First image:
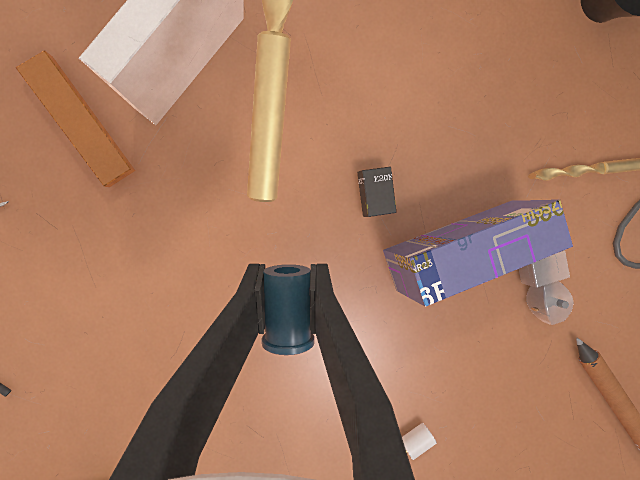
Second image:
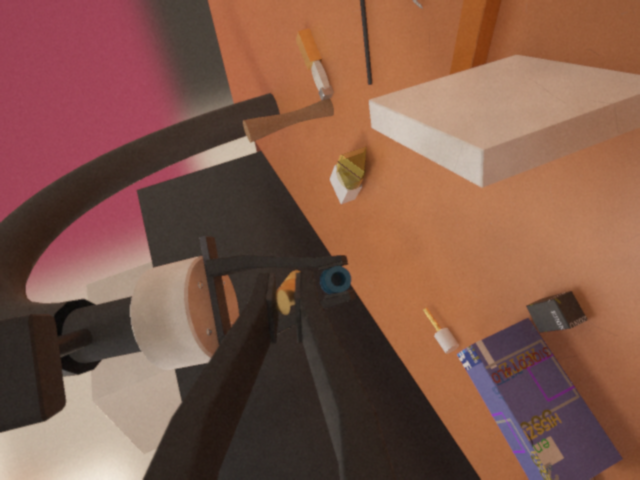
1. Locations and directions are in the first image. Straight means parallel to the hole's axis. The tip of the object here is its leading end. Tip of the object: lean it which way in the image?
Right

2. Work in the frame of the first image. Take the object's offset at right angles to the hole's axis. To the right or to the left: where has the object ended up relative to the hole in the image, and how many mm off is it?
To the left, 8 mm

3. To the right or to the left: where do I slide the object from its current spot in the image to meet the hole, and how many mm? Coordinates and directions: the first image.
To the right, 8 mm

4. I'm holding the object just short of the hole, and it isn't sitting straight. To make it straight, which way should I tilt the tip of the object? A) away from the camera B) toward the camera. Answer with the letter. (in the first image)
B

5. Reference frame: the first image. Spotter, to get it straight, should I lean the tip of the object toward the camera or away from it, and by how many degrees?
Toward the camera, 6°

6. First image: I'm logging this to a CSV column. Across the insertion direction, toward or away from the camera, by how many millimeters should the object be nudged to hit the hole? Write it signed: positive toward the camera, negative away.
-28
